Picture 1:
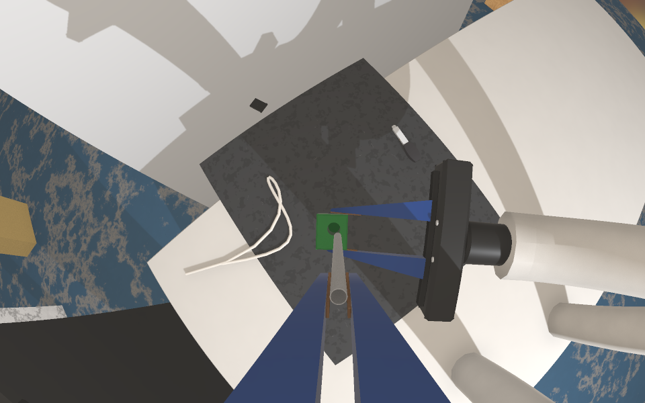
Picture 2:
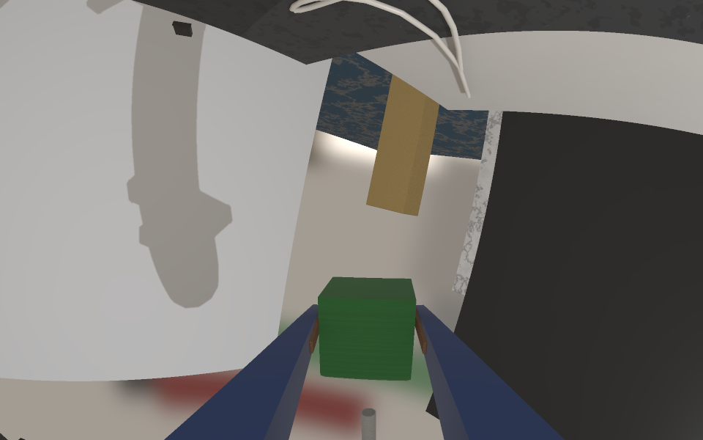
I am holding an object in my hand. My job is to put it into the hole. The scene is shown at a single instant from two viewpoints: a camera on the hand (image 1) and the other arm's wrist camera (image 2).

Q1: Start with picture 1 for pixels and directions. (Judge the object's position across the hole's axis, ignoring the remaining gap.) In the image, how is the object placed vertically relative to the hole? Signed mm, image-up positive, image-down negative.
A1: -4.3 mm
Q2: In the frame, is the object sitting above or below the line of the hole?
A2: Below
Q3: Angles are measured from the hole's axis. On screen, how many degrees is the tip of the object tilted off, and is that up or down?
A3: 2°, up
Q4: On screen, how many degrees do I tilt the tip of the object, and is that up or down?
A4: 2°, down
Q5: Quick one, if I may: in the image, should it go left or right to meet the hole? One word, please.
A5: left
